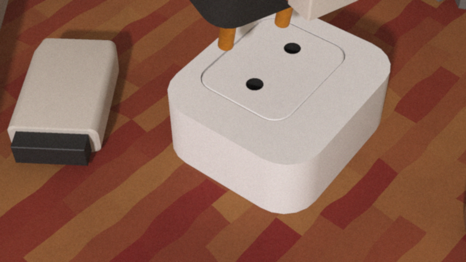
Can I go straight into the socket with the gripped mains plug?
No. Swing the gripped mains plug's upper end 7° to the left and 5° further from the camera, pivoting on its tip. Roll it 20° anticlockwise, as seen from its upper end. Shift the gripped mains plug 6 mm to the right and 1 mm further from the camera. Then push it straight in.
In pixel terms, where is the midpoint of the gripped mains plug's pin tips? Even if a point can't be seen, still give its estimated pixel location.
(254, 34)
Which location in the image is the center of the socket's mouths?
(273, 65)
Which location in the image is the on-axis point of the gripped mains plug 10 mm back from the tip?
(258, 9)
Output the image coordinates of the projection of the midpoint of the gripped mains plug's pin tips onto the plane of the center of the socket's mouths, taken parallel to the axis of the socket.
(253, 67)
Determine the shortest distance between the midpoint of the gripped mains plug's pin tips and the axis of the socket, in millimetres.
6 mm
